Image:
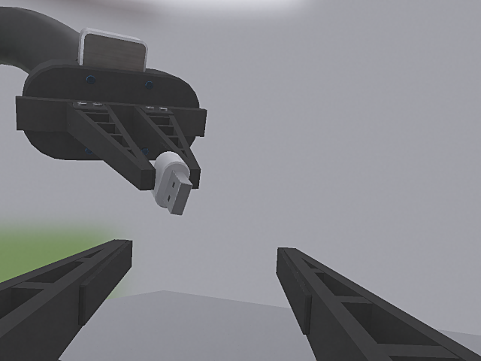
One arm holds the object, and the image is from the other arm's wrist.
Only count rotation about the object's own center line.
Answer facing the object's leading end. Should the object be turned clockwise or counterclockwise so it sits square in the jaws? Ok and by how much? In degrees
12.5° counterclockwise
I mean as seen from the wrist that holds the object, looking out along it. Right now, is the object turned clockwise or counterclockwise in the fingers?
Counterclockwise
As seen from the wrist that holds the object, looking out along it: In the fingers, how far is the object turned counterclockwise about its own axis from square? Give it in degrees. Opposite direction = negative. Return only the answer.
12.5
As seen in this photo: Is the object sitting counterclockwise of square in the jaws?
No
